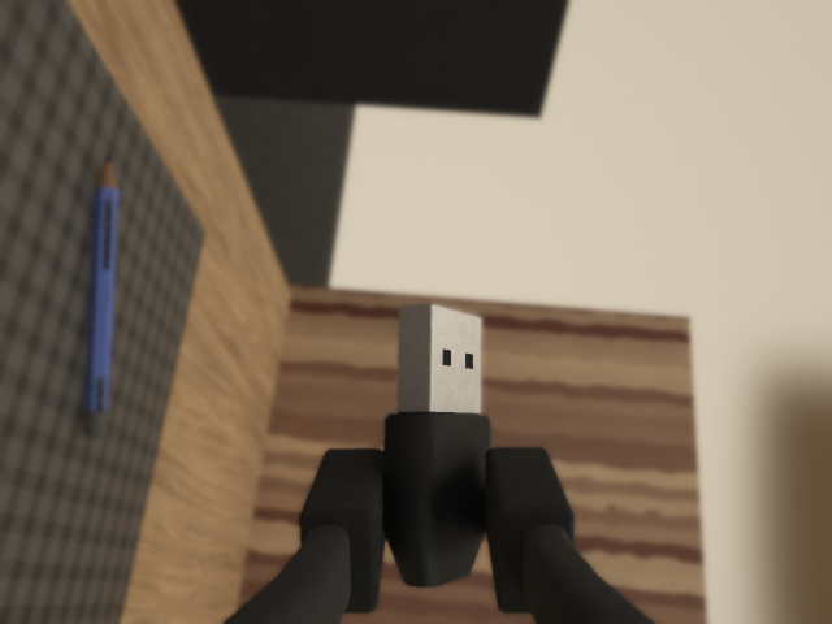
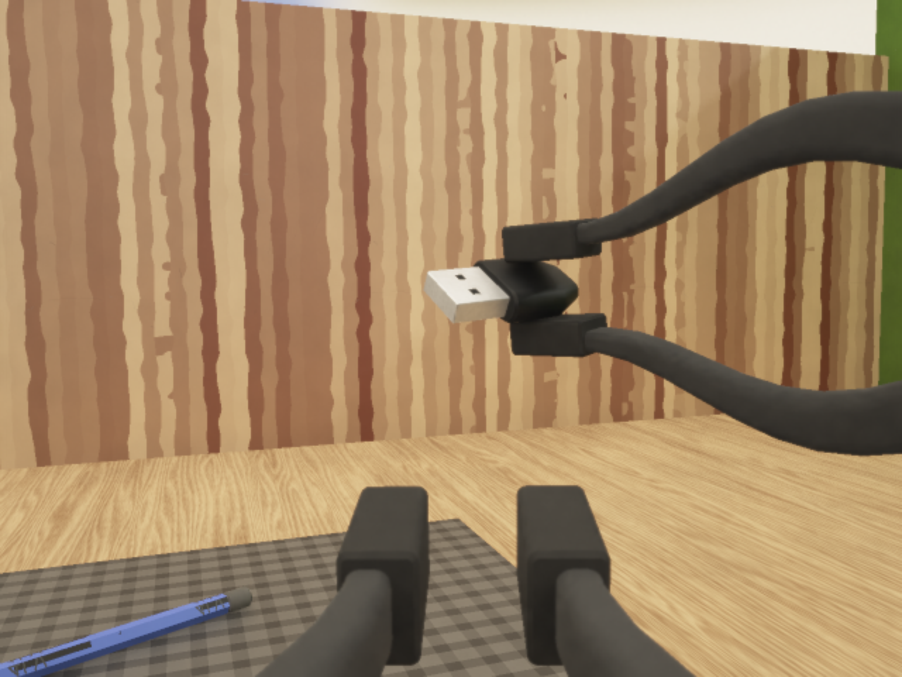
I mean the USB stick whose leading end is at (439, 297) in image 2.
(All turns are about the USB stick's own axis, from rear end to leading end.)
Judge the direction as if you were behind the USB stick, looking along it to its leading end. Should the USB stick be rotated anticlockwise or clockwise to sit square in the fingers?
clockwise
